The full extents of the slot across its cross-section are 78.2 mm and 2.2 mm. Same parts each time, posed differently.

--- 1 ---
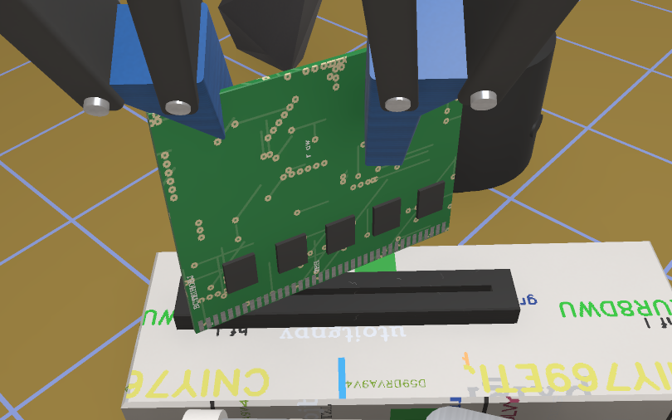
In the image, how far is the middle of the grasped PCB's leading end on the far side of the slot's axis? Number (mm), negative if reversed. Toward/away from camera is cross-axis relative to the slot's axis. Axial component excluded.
3.4

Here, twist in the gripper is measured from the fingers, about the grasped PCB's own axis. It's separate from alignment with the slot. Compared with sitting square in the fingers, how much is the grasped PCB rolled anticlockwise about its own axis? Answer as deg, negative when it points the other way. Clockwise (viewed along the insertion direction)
31

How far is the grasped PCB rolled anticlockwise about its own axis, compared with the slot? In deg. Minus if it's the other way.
29

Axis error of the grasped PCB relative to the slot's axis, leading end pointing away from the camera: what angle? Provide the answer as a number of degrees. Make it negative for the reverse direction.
-4

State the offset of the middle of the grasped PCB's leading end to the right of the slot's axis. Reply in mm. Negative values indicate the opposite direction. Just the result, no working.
-3.9

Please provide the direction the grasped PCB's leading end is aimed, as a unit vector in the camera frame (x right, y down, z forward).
[0.04, 0.75, 0.66]

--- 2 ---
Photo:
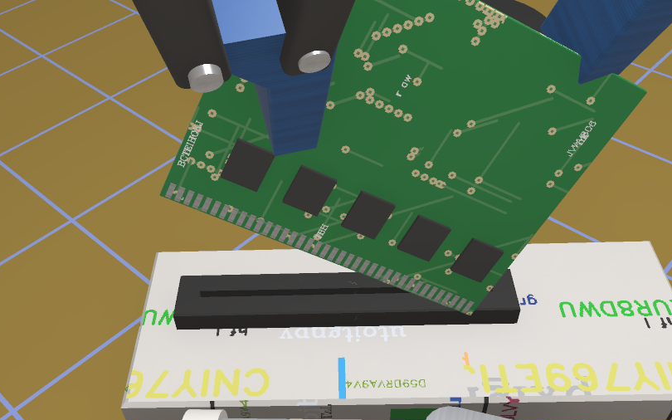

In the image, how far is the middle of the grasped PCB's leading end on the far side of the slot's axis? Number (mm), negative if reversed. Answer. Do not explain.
-14.7

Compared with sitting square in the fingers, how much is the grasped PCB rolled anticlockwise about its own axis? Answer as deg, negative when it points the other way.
-15

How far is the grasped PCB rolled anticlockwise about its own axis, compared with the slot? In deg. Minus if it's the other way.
0

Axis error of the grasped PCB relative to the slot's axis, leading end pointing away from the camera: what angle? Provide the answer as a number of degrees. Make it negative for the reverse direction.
-12

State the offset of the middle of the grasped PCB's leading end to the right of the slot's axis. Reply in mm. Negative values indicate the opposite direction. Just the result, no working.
-4.6

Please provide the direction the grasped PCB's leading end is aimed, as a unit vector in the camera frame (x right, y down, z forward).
[-0.44, 0.75, 0.50]

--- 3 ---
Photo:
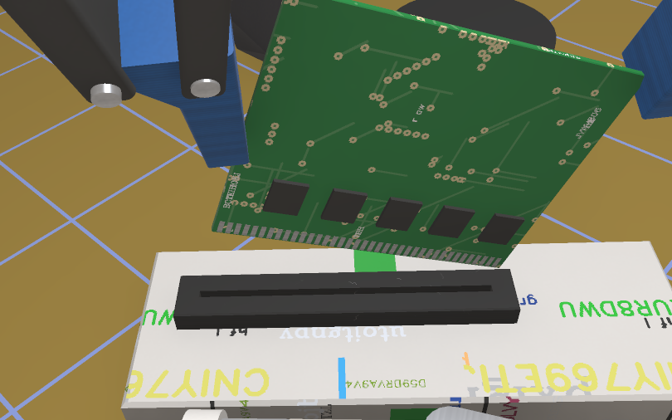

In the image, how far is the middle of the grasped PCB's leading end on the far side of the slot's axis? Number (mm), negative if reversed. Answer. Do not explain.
-0.1

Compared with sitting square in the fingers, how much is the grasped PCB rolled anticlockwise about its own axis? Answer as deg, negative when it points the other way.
-1

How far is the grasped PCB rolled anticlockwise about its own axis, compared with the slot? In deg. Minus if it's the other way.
8

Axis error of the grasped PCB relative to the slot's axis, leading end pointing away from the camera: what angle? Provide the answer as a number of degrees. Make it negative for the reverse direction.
1

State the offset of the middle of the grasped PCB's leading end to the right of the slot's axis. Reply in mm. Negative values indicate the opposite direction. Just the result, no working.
5.1

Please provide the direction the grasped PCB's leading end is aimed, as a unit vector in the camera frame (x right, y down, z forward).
[-0.31, 0.65, 0.69]

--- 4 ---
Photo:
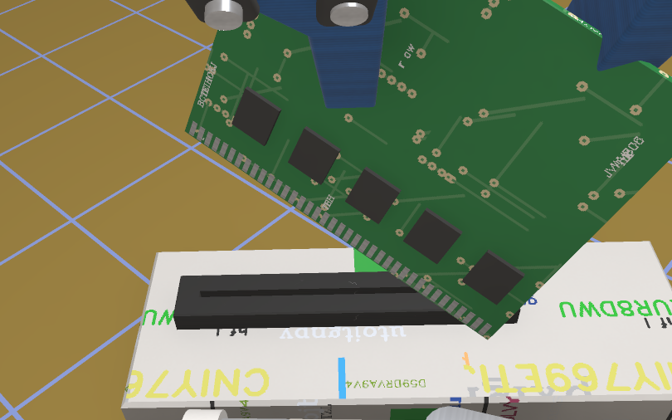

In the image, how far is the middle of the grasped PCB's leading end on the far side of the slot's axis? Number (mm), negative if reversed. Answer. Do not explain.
-17.2

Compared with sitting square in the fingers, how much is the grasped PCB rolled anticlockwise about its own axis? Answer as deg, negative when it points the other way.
-28

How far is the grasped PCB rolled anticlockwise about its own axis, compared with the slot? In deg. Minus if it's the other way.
-27

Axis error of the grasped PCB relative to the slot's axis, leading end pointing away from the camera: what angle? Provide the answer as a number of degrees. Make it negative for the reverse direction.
2

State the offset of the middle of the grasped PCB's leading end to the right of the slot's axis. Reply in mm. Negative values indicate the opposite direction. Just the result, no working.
-2.2

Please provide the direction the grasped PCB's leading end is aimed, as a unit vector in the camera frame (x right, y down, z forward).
[-0.36, 0.62, 0.69]

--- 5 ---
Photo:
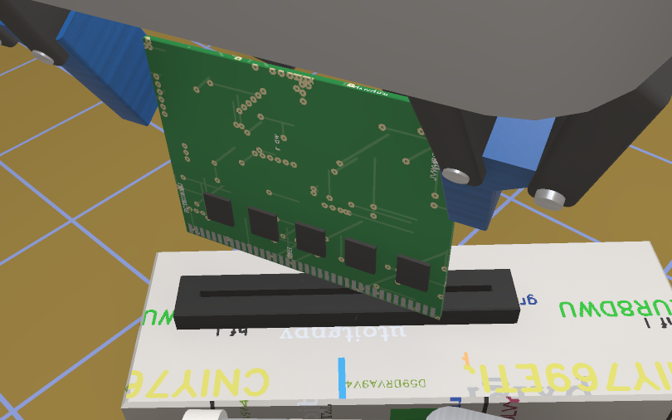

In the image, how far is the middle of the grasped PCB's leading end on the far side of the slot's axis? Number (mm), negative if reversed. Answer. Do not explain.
7.6

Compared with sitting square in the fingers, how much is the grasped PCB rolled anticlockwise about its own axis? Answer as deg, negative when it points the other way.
0

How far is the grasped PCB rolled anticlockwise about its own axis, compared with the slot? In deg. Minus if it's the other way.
-27

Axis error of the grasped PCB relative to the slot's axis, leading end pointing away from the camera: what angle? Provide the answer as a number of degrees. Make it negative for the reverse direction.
0

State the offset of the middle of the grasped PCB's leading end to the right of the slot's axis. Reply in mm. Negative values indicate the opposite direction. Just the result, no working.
-10.3

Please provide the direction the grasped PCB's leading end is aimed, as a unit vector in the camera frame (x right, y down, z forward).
[0.04, 0.70, 0.71]

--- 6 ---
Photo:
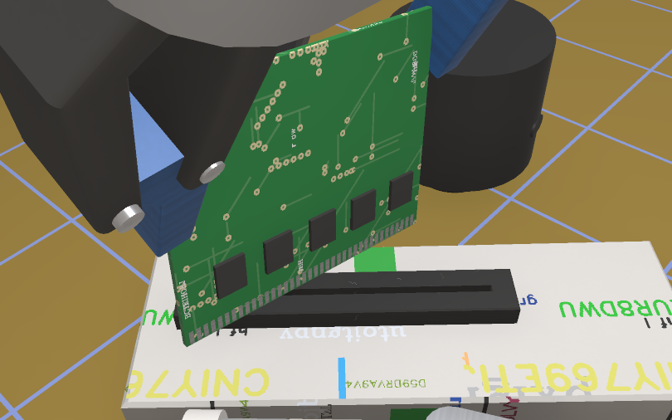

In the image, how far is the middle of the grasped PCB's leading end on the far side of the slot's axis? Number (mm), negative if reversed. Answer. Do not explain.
0.5

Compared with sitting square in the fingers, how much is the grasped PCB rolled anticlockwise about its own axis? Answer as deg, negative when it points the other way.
-4

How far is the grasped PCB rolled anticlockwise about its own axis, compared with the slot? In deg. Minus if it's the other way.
41

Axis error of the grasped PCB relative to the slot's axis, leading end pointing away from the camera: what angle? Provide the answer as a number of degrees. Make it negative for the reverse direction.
-9

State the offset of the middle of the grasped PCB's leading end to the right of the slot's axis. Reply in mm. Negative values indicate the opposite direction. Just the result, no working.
-8.6

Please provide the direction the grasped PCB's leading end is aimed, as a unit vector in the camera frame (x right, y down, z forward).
[0.02, 0.80, 0.59]
